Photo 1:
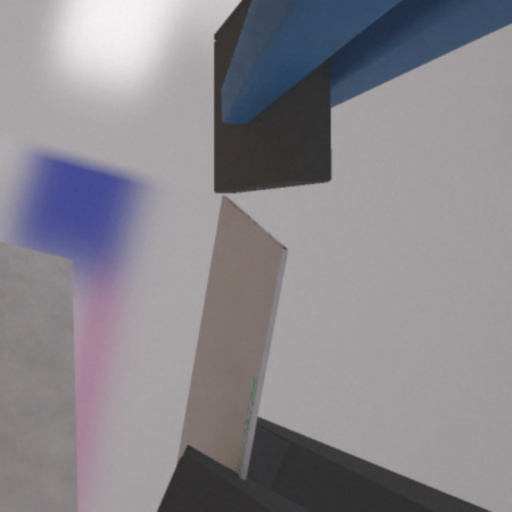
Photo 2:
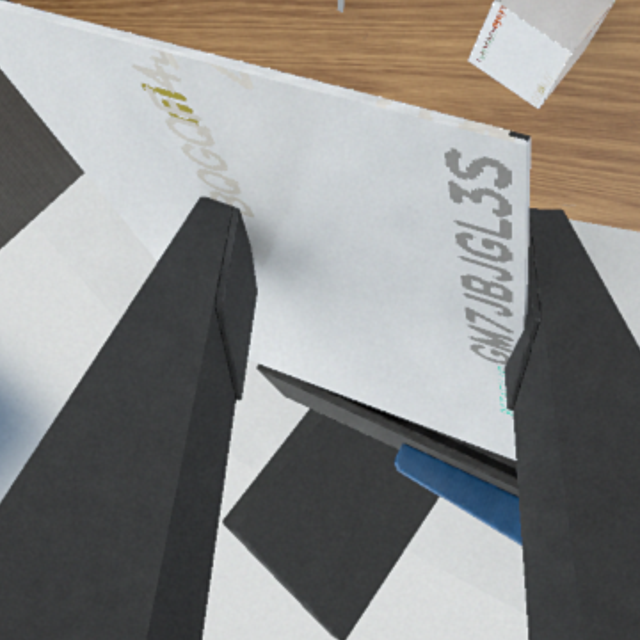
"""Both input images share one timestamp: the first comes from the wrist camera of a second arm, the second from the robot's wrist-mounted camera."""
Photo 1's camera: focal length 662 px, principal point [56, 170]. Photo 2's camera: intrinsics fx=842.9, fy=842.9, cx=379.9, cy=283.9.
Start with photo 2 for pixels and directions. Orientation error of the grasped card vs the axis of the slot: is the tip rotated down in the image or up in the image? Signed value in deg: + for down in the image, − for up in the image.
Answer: 11
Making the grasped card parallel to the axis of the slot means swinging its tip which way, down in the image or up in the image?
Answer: up
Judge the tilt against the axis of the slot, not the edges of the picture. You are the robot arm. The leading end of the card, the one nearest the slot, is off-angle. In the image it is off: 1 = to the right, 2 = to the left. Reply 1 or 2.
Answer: 1
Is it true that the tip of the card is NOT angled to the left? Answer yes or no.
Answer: yes
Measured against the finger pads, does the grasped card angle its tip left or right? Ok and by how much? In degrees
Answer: right, 9°
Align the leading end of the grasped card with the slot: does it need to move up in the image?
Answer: no
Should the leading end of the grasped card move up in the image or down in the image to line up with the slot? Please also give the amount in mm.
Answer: down, 3.1 mm
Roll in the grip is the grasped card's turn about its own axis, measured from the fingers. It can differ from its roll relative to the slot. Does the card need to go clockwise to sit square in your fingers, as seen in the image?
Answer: No
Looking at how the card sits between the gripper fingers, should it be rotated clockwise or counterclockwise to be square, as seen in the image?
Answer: Counterclockwise
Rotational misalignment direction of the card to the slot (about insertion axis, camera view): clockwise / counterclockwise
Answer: counterclockwise
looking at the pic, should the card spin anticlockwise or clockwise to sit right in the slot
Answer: clockwise
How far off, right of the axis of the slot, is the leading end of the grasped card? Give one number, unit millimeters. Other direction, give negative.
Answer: -6.6
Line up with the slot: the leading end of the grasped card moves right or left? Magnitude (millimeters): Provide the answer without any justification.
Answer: right, 6.6 mm
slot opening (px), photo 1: [259, 189]
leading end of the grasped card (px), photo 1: [248, 216]
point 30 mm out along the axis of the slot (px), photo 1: [260, 351]
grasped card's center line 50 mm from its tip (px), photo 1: [207, 449]
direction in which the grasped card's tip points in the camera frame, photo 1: [0.13, -0.98, -0.13]
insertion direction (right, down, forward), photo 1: [0.01, -1.00, 0.06]
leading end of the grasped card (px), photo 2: [369, 402]
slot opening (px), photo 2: [409, 424]
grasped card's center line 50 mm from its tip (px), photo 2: [302, 265]
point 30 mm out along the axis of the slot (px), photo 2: [410, 401]
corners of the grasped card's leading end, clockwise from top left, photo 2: [240, 351], [515, 454], [513, 459], [238, 355]
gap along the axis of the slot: 5.1 mm
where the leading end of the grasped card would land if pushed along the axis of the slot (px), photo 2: [370, 406]
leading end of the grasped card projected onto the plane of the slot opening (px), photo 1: [248, 190]
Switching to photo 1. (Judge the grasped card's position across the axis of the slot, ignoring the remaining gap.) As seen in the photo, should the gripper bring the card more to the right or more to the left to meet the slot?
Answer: It should bring it more to the right.
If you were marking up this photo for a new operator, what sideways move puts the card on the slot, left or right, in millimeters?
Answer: Right, 2.0 mm
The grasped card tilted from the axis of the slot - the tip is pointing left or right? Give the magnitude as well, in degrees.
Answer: right, 10°
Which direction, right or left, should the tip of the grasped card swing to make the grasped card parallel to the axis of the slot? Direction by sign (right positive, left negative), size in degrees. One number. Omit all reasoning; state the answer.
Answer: -10
